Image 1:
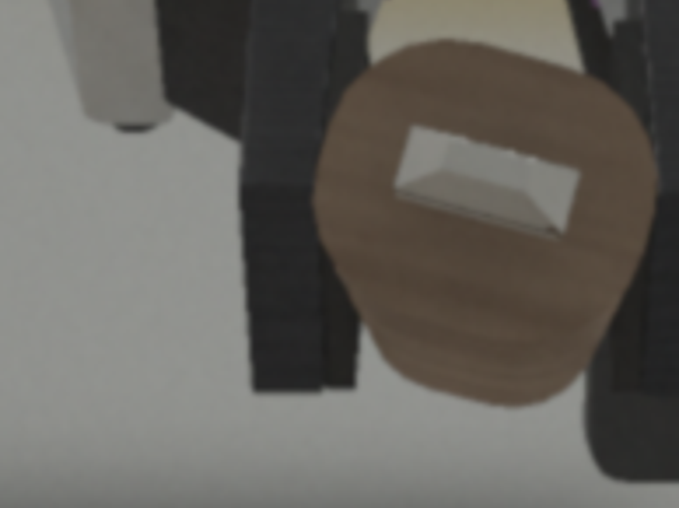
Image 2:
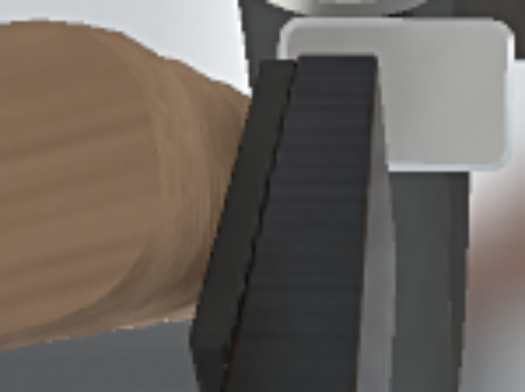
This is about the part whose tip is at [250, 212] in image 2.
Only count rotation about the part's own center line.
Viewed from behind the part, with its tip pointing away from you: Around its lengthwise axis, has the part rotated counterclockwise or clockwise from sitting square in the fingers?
counterclockwise
